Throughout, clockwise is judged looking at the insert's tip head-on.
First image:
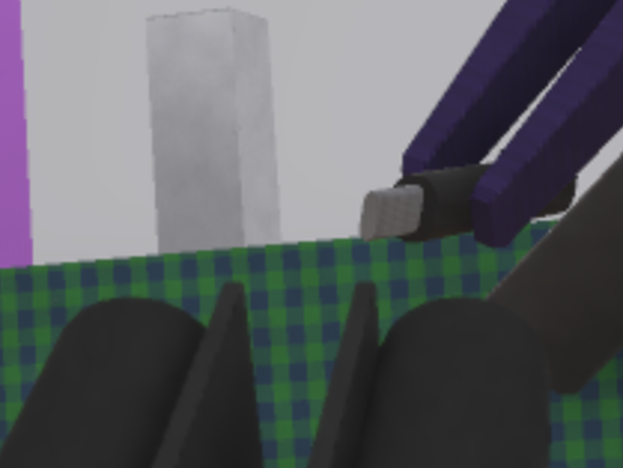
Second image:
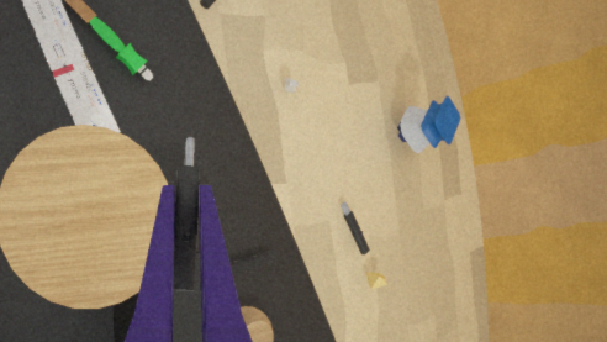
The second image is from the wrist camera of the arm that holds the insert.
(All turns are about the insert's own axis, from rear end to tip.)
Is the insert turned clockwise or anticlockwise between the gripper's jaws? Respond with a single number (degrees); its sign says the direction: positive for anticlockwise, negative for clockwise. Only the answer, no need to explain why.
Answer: 6
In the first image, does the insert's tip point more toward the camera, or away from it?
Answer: Toward
